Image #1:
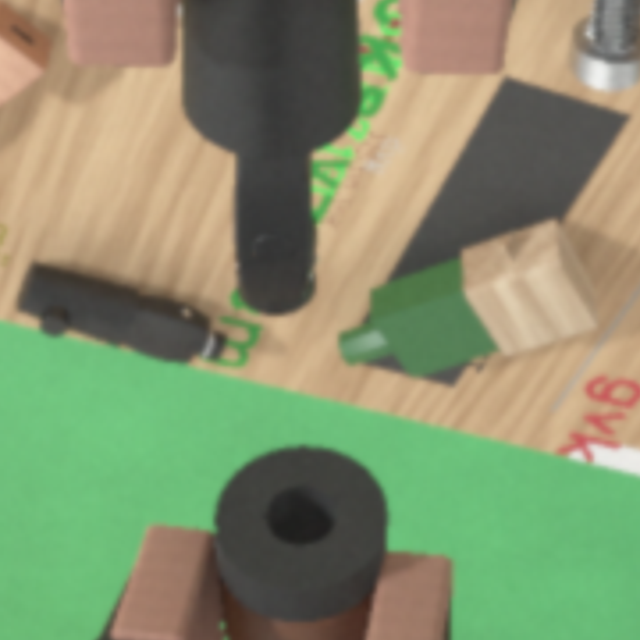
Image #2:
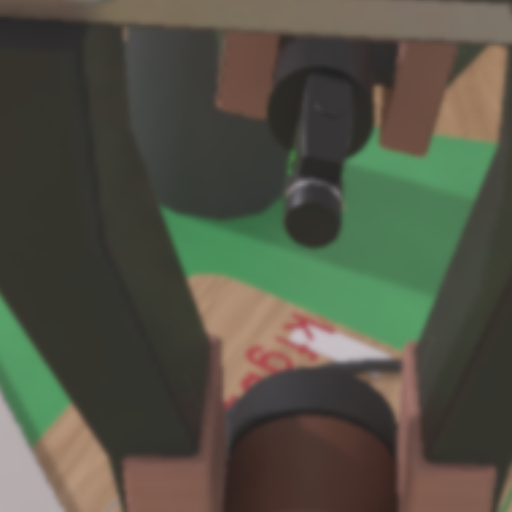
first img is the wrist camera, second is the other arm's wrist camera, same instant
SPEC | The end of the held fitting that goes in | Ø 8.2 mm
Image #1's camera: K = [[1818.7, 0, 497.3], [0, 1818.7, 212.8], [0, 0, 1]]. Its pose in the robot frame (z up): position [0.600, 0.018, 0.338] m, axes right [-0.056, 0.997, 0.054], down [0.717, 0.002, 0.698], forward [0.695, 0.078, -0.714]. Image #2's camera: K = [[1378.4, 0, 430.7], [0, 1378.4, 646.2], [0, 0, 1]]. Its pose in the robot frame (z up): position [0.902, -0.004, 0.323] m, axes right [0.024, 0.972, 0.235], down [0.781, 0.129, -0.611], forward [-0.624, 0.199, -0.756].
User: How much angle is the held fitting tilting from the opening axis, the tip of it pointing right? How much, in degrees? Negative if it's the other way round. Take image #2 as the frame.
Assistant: -1
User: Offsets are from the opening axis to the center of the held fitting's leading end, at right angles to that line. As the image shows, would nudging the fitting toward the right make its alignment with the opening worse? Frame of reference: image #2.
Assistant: No
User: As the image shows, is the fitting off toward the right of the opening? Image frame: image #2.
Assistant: No
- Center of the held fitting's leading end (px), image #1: [276, 287]
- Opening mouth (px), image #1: [301, 515]
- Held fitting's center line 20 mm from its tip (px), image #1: [273, 147]
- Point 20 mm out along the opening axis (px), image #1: [298, 409]
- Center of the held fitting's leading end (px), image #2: [312, 225]
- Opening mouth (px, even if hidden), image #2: [314, 430]
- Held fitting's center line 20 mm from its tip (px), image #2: [319, 142]
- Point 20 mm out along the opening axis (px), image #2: [320, 323]
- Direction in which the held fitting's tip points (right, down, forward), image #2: [0.00, 0.80, -0.60]
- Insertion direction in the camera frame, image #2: [0.02, 0.80, -0.60]
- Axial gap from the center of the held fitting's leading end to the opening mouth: 40.3 mm
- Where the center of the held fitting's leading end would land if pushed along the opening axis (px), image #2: [301, 427]
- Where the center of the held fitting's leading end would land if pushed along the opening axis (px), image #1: [286, 515]
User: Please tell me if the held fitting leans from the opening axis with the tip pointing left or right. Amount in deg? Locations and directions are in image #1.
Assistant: 1° left
